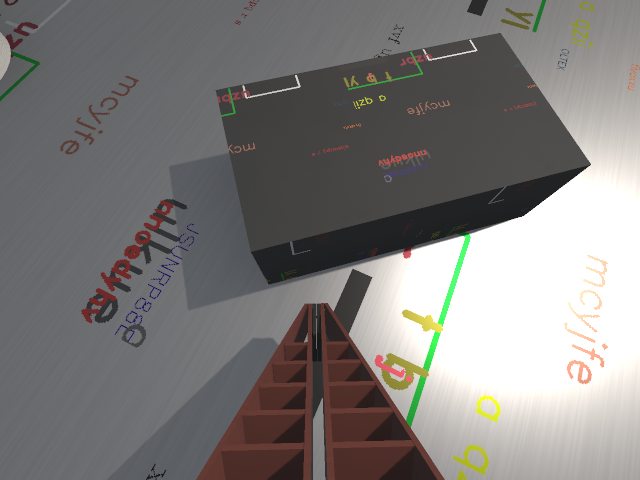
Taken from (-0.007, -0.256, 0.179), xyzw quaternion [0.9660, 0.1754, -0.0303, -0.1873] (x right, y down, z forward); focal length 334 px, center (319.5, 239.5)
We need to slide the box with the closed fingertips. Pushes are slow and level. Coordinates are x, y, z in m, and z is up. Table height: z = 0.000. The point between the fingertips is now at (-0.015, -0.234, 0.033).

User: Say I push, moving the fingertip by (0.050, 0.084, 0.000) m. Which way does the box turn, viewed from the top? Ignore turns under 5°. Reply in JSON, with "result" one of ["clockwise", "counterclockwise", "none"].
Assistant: {"result": "counterclockwise"}
